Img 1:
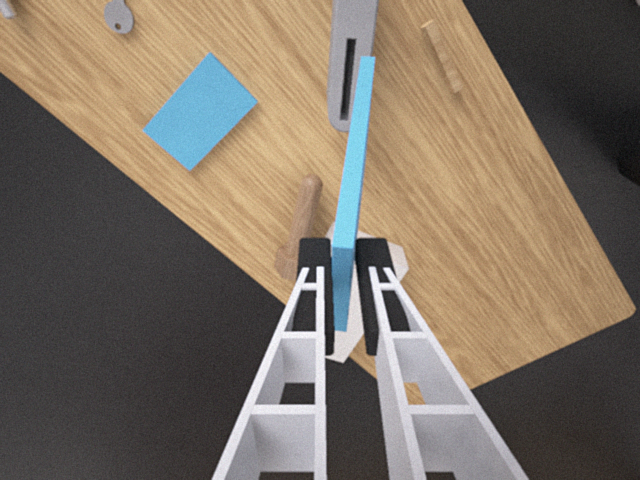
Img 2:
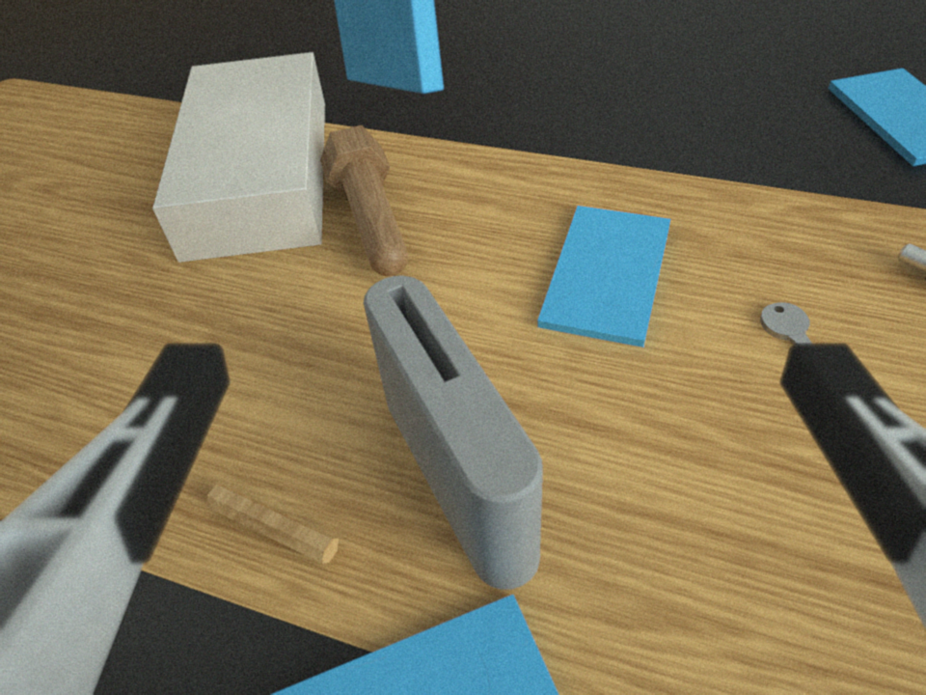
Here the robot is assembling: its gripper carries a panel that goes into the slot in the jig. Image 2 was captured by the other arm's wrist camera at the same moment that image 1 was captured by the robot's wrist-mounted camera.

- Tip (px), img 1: (363, 113)
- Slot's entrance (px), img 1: (347, 82)
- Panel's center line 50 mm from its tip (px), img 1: (351, 212)
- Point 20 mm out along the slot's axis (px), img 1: (349, 90)
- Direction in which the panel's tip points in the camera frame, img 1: [0.14, -0.80, 0.59]
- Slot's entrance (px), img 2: (421, 330)
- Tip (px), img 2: (390, 84)
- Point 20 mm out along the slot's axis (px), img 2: (414, 284)
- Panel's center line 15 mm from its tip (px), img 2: (380, 10)
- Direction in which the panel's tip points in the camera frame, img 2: [0.10, 0.89, 0.45]
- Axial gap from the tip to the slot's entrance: 87 mm
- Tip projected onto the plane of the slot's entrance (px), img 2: (429, 344)
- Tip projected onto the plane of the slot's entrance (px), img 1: (349, 69)
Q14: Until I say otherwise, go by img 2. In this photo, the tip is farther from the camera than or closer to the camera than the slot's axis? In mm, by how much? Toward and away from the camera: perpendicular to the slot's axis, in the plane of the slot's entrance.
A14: Closer, 6 mm
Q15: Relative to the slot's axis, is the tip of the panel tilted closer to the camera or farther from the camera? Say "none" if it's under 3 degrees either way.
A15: Closer
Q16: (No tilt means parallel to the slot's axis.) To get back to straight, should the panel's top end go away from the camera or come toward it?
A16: Toward
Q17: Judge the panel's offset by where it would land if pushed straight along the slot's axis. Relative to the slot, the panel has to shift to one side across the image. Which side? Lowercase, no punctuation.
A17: left
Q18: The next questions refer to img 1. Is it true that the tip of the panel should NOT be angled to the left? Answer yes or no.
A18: no
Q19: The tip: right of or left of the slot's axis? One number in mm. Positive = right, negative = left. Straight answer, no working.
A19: 1
